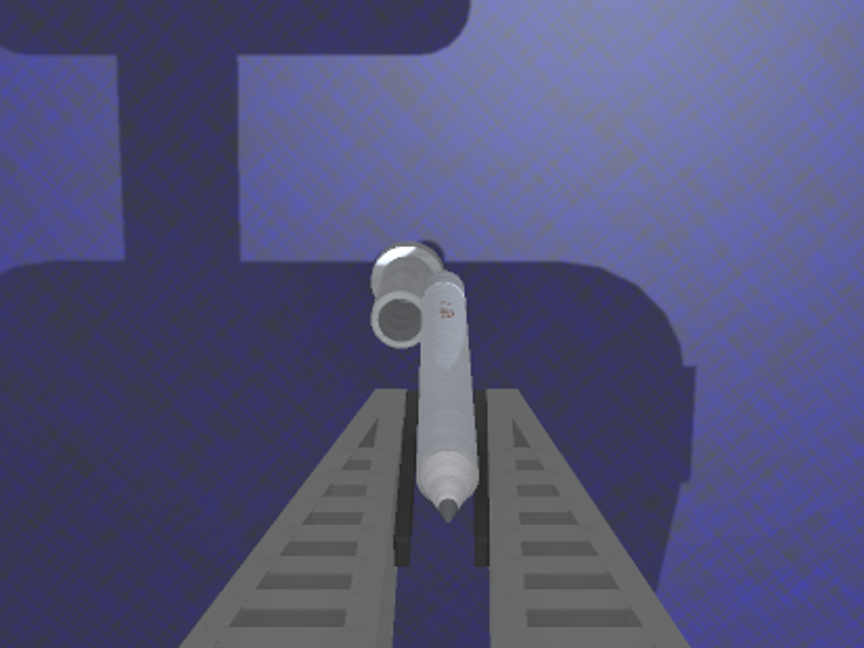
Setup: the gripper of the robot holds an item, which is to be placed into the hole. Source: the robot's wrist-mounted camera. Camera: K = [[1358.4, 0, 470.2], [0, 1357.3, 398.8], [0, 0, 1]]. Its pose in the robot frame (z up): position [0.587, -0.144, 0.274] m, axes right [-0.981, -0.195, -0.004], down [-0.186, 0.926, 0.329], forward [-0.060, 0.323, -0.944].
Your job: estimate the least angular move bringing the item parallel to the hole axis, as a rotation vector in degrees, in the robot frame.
[0, 2, 0]
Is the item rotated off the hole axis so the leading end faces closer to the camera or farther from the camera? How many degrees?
0°
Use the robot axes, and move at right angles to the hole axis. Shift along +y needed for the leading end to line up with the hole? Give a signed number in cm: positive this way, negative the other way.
0.79
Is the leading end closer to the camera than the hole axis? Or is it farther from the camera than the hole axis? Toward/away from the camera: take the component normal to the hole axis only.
Closer
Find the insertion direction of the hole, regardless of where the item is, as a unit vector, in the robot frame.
[0.00, 0.00, -1.00]
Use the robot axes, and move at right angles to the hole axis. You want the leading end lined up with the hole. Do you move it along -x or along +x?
+x
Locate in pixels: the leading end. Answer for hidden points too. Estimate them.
(443, 289)
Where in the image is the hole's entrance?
(400, 320)
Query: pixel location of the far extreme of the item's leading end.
(441, 304)
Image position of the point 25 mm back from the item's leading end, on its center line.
(444, 328)
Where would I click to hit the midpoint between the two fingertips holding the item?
(446, 401)
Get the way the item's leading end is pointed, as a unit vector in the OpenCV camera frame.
[-0.02, -0.33, 0.94]
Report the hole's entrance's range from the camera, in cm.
25.1 cm
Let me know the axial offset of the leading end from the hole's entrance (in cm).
0.23
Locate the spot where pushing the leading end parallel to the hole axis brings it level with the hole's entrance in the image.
(443, 286)
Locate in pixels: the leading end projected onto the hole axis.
(399, 323)
